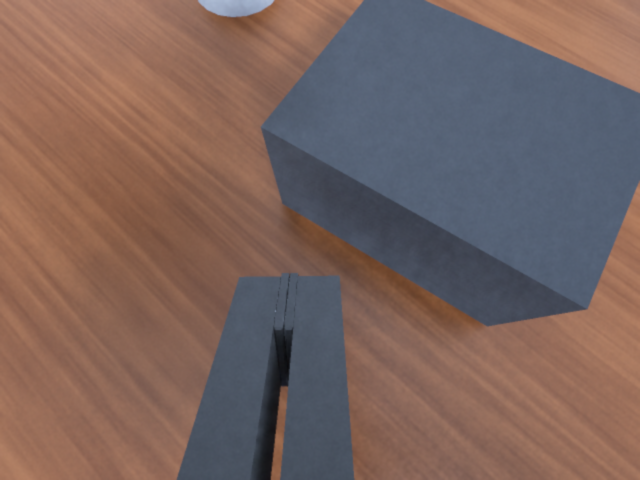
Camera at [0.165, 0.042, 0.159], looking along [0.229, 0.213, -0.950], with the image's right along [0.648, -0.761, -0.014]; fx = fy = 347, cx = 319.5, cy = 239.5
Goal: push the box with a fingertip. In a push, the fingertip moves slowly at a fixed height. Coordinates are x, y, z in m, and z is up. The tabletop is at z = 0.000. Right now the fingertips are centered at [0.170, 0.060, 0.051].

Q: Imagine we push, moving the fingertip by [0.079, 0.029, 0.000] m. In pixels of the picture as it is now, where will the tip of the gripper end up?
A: [375, 92]

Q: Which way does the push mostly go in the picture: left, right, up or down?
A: up

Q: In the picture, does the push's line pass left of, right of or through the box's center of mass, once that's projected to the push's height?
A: Left of it

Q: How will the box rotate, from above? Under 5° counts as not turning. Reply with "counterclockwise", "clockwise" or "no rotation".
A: clockwise

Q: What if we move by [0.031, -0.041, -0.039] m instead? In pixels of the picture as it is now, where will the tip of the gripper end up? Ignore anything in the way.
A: [425, 322]
